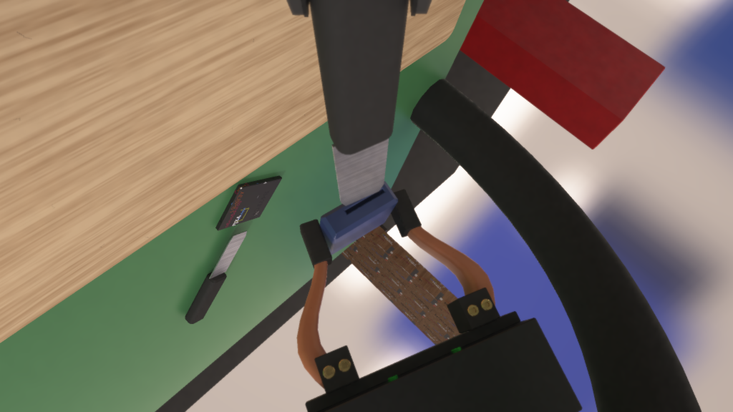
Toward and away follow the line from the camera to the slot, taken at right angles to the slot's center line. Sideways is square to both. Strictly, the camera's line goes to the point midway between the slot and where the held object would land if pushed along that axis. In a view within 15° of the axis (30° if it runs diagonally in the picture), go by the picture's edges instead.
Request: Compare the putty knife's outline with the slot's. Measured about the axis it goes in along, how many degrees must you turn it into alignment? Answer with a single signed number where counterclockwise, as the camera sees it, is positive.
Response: +8 degrees
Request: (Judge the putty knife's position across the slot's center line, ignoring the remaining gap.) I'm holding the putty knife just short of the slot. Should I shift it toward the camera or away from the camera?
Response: I should shift it away from the camera.
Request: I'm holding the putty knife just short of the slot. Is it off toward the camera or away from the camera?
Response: It's off toward the camera.
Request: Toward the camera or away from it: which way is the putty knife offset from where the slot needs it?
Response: Toward
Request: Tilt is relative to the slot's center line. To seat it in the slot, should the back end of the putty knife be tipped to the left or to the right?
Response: right
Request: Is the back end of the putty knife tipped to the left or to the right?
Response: left
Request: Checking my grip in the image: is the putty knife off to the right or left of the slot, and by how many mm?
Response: Left, 2.0 mm
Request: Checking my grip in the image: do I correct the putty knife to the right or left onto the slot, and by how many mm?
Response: Right, 2.0 mm
